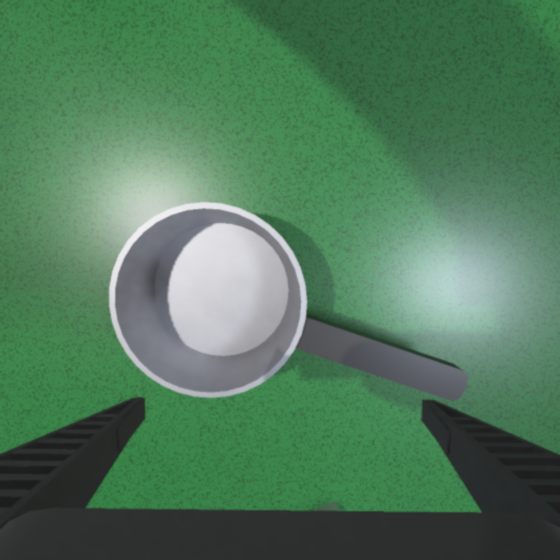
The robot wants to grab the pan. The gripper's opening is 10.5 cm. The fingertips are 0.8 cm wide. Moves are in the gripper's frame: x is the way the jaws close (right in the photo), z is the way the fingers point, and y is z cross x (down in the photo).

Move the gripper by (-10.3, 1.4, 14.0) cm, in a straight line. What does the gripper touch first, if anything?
Nothing

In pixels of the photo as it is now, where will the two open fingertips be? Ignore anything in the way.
(81, 338) and (217, 339)

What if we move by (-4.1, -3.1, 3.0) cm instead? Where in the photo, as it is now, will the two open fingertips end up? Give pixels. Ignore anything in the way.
(76, 310) and (308, 311)

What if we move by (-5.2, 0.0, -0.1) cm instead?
(6, 408) and (283, 410)

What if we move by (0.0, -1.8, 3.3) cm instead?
(170, 337) and (396, 339)

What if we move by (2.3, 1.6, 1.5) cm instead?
(213, 426) and (459, 428)
